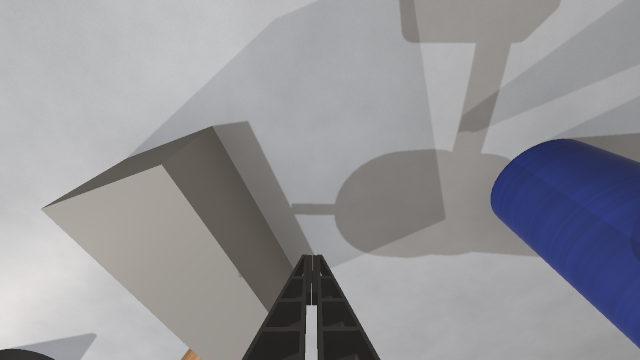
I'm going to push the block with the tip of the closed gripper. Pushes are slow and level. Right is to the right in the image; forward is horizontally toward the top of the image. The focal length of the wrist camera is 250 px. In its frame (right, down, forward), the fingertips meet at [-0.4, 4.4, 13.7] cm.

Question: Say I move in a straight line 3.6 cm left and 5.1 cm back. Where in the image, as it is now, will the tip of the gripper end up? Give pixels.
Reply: [256, 320]

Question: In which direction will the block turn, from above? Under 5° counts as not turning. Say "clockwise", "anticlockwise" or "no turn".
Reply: clockwise
